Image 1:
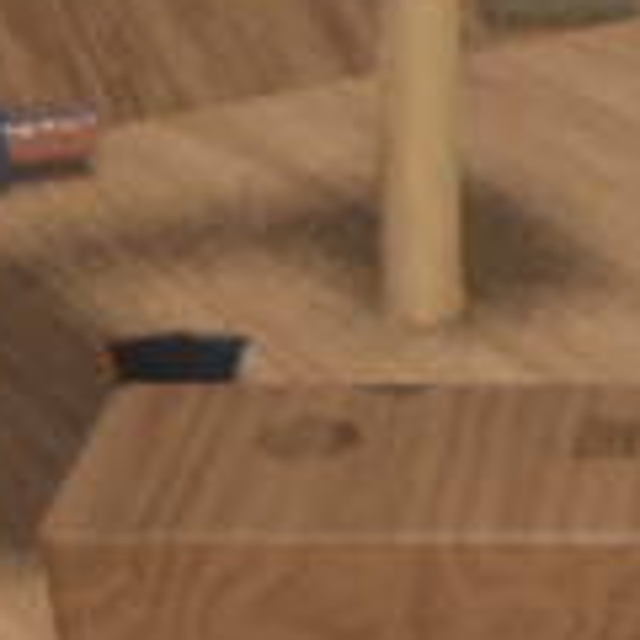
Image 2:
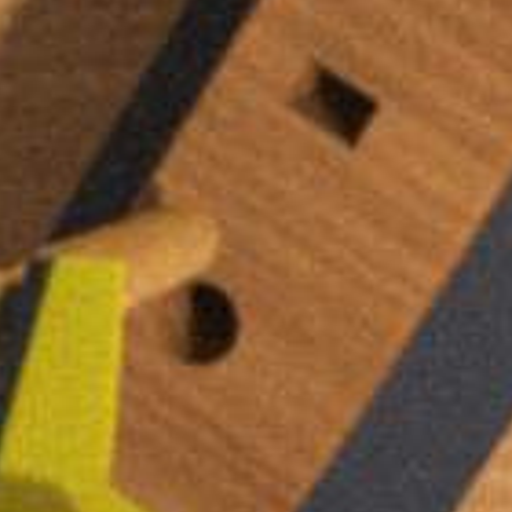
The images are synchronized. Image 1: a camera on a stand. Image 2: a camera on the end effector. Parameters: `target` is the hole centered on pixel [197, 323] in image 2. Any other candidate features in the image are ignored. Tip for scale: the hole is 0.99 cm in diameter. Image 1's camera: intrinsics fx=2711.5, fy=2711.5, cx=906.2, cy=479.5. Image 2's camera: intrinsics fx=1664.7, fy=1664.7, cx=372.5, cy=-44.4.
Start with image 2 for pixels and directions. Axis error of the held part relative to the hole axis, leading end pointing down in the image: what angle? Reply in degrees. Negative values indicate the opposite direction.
4
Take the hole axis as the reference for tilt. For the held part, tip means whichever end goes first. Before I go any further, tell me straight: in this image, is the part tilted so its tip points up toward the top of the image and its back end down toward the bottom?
No
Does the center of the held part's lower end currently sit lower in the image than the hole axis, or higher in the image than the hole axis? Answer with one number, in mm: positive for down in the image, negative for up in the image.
-12.0
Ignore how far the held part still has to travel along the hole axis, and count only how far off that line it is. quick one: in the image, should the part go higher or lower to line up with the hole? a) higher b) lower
b
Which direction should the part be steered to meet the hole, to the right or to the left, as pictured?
It should be steered to the left.
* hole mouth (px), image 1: (307,438)
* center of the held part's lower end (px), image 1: (420,316)
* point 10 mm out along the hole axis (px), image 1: (298,347)
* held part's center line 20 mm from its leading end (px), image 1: (419,123)
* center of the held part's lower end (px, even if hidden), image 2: (185,238)
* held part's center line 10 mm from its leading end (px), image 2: (154,250)
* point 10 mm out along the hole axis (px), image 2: (168,346)
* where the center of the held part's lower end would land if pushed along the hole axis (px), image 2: (217,218)
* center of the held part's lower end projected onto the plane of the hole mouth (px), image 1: (429,419)
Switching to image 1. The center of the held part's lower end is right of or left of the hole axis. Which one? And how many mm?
12.1 mm right
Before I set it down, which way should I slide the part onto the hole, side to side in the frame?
Left
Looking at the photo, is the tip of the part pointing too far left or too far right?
It's pointing too far left.
